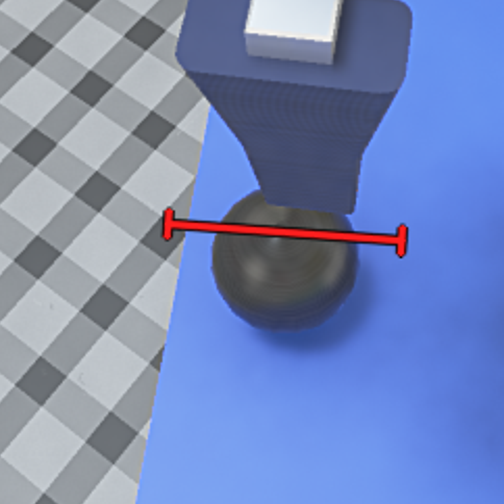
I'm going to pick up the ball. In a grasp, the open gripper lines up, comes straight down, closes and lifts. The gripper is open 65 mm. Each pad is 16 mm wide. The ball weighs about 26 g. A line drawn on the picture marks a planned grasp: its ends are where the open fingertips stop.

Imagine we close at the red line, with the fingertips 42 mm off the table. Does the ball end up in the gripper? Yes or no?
No
